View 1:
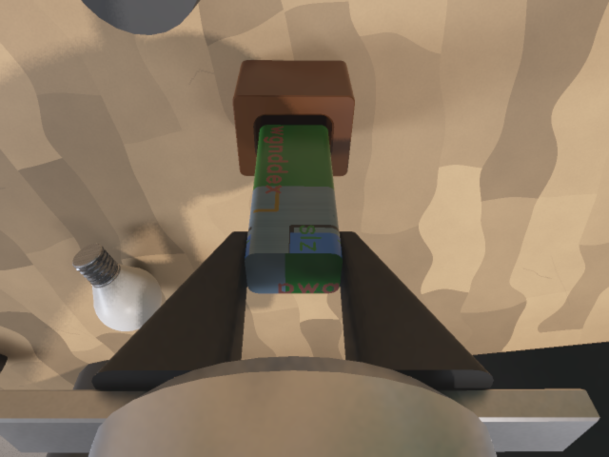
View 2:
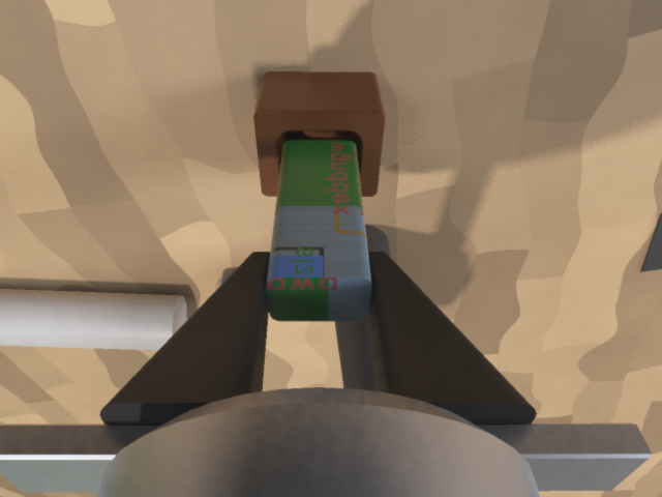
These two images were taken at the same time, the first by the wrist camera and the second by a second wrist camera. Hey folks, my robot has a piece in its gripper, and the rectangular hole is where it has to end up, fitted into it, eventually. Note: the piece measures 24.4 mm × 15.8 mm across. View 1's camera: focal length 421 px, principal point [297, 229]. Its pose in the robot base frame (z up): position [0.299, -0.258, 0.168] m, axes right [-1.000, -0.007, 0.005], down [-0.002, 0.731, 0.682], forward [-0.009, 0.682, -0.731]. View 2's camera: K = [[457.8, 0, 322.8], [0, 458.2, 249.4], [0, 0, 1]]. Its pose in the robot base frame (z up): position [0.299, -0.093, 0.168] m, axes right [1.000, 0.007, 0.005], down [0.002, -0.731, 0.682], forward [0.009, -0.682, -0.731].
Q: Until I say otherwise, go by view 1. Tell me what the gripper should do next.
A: It's lined up and straight, so slide it straight in.
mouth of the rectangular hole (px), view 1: [293, 139]
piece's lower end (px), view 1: [293, 144]
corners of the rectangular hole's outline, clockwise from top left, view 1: [254, 115], [333, 115], [329, 161], [257, 161]
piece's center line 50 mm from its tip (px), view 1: [293, 241]
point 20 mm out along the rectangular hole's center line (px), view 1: [293, 170]
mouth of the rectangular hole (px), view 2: [319, 157]
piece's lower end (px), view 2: [319, 161]
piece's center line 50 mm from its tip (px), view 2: [319, 265]
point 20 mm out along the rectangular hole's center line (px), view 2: [319, 191]
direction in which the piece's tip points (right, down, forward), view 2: [-0.01, -0.68, 0.74]
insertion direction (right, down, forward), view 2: [-0.01, -0.68, 0.73]
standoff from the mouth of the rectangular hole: 3.0 mm
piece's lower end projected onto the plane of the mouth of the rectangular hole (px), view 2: [319, 156]
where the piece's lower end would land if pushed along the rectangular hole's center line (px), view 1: [293, 140]
